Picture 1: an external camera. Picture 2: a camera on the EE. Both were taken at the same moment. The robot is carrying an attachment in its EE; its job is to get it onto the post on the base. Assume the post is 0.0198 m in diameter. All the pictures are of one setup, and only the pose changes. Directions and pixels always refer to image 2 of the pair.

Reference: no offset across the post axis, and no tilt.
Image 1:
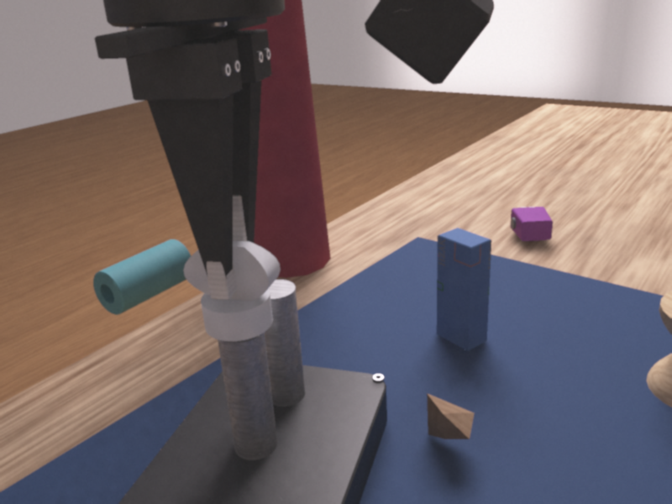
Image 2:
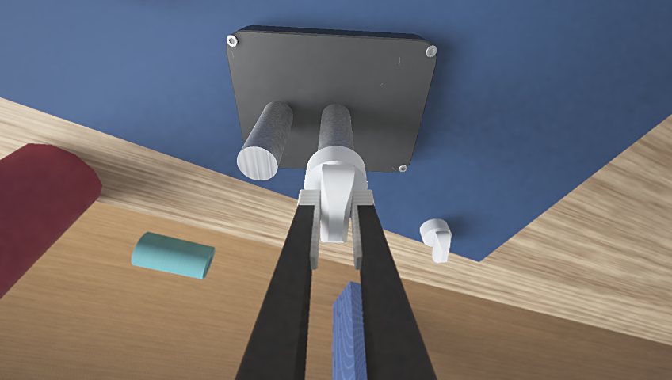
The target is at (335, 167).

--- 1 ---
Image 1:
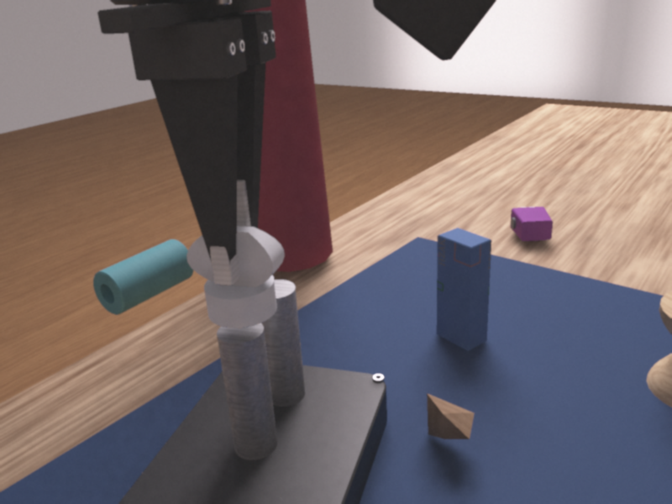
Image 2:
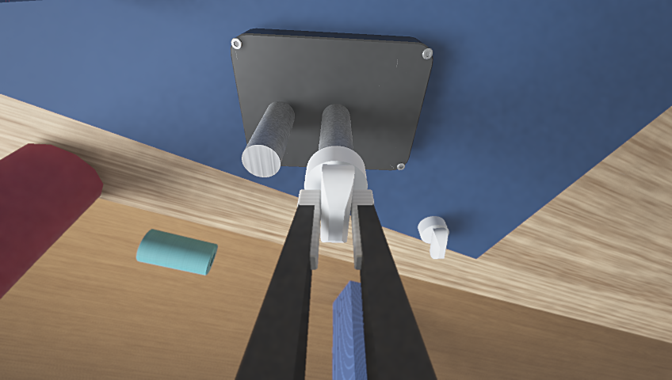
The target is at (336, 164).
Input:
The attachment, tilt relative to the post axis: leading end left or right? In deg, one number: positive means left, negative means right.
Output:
0
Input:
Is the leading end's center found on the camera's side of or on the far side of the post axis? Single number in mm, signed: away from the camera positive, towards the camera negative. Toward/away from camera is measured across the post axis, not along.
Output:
-2.4

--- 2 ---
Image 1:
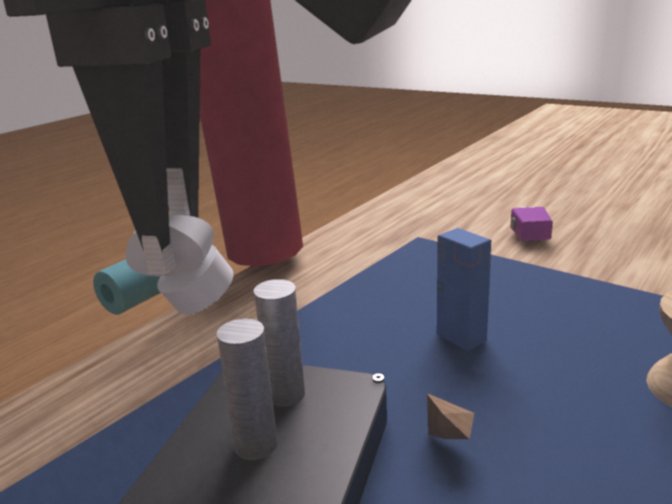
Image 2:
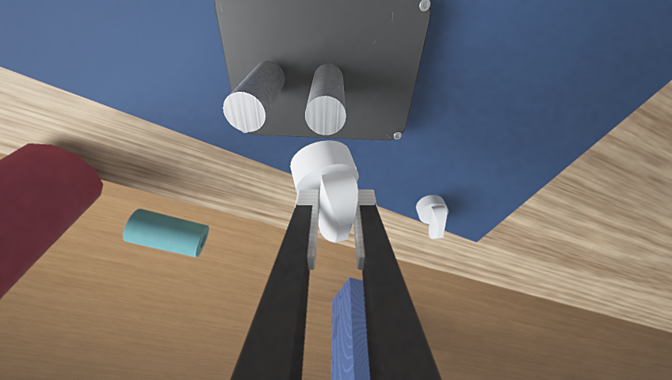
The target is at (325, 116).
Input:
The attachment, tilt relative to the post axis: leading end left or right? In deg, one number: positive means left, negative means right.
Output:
18
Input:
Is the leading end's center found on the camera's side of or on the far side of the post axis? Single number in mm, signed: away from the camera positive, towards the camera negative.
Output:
14.7

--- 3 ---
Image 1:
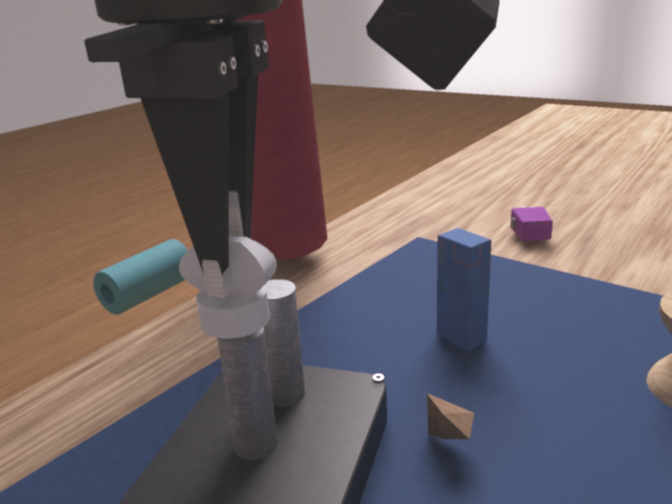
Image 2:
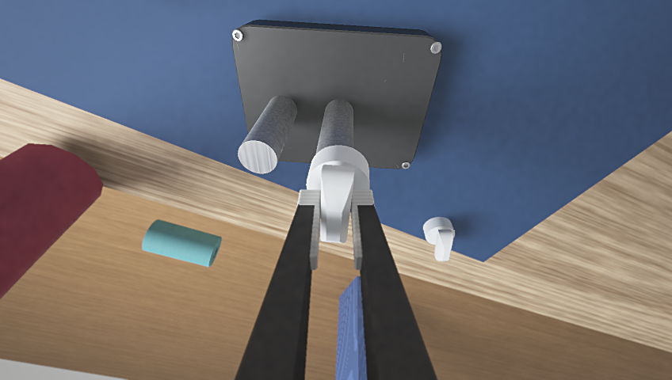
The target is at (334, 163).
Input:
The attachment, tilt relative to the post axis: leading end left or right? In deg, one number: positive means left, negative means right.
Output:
-1

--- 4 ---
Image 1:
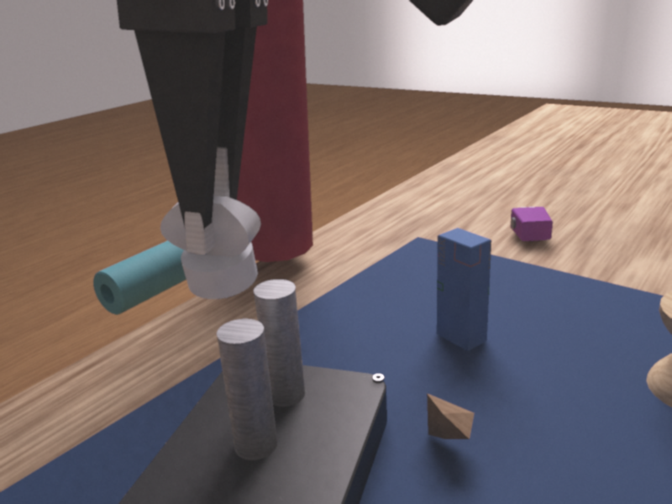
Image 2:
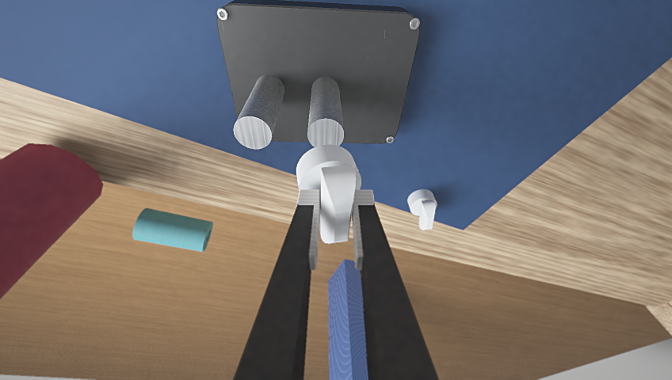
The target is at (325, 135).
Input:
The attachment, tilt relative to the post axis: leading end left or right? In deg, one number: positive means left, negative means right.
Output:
9
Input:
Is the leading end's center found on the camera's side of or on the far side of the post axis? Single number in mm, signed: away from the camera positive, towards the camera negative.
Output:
4.6

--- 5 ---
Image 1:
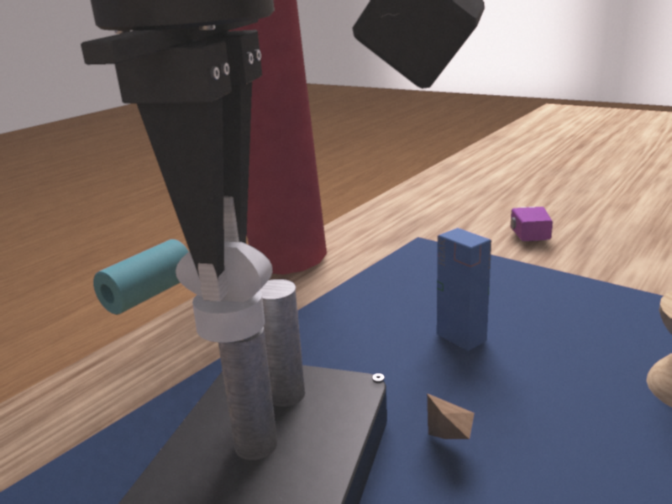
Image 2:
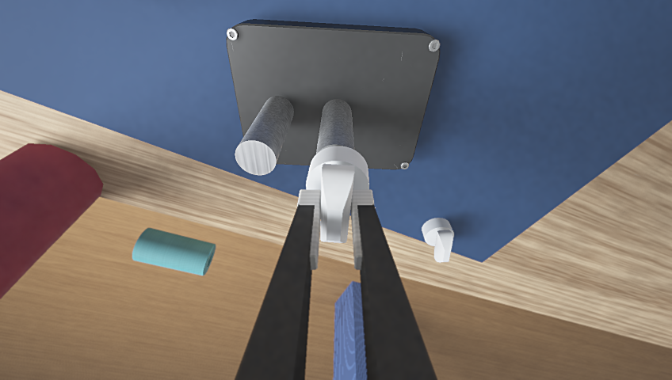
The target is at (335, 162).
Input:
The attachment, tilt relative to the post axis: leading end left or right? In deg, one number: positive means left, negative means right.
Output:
-2
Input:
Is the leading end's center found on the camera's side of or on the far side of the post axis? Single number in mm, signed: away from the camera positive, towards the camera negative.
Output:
3.1
